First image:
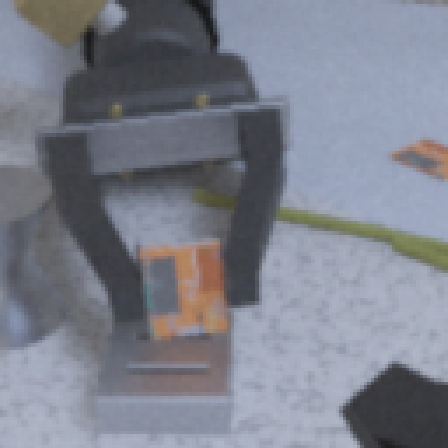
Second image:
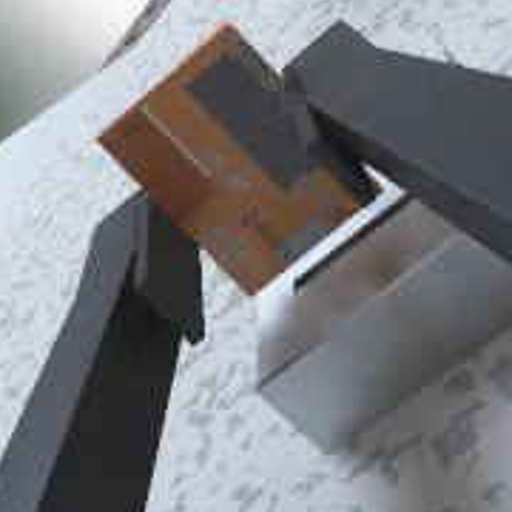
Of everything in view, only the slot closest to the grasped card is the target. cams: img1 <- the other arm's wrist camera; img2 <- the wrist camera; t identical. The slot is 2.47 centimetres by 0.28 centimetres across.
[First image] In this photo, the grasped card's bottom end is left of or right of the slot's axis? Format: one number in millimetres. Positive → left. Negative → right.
-6
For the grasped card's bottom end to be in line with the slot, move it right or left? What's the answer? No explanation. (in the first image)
left
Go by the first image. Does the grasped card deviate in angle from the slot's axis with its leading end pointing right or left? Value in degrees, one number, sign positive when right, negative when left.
3
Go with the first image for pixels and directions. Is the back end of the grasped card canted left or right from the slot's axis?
left
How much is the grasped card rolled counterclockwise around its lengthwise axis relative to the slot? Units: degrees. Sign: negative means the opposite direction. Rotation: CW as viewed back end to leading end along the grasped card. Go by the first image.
8
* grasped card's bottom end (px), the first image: (189, 333)
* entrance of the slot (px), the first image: (172, 335)
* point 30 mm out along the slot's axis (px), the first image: (166, 254)
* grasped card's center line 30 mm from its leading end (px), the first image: (180, 250)
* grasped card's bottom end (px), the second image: (316, 242)
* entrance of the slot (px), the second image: (360, 234)
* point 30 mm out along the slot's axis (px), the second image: (204, 85)
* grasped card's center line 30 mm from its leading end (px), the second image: (170, 89)
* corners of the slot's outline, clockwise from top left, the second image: (293, 280), (429, 174), (432, 184), (293, 292)
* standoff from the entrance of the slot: 2 mm
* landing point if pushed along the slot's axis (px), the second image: (327, 252)
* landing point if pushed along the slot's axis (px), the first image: (190, 338)
